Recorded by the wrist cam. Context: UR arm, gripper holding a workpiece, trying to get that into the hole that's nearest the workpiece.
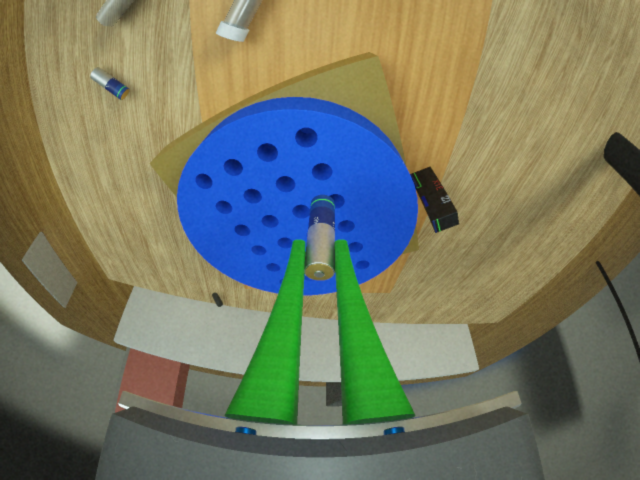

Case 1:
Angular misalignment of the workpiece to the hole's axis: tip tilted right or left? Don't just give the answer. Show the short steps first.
Tip at [322, 203]
50 mm back along its center line: [319, 272]
If it were straight, that would be at [323, 272]
The difference has a component of 4.5 px left
At about 2.18 px/mm, that's 4.5 / 2.18 = 2.1 mm
Its tail end leans asin(2.1 / 50) = 2° that way, so its tip points right
Answer: Right
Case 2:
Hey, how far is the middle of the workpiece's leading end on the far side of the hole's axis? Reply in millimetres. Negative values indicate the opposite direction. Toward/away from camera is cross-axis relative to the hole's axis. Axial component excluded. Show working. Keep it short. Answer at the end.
Tip at [322, 203], hole at [322, 172]
Gap along the axis ≈ 39.8 mm
Pushed straight in, it lands at [322, 169]
Its miss has a component of 2.7 px toward the camera
Scale that way ≈ 1.18 px/mm
Offset = 2.7 / 1.18 = 2.3 mm
Answer: -2.3
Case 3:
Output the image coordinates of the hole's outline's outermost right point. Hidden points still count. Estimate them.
[332, 171]
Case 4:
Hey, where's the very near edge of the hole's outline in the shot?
[321, 163]
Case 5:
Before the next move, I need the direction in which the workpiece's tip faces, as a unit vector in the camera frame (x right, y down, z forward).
[0.04, -0.73, 0.68]
